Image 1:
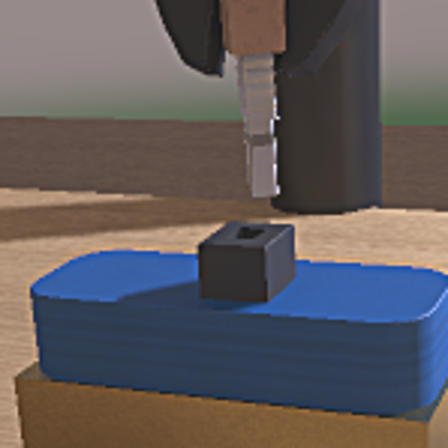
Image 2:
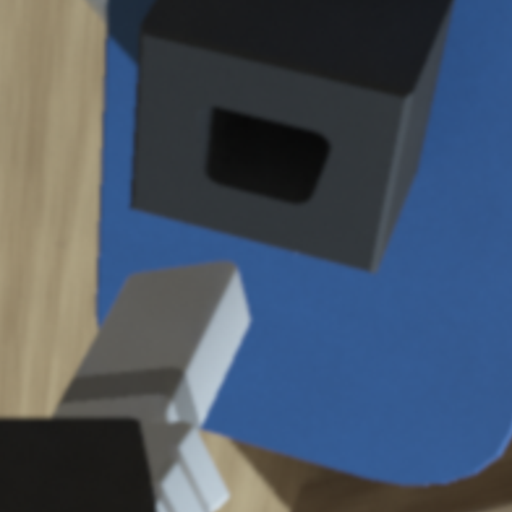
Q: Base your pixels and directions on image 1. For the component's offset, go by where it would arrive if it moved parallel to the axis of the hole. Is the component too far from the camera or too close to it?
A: Too close to the camera, by 3.0 mm.

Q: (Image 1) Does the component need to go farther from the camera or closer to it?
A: Farther from the camera, by 3.0 mm.

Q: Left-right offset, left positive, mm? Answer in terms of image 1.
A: -4.3 mm

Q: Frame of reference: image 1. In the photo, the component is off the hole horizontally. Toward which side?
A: The right side
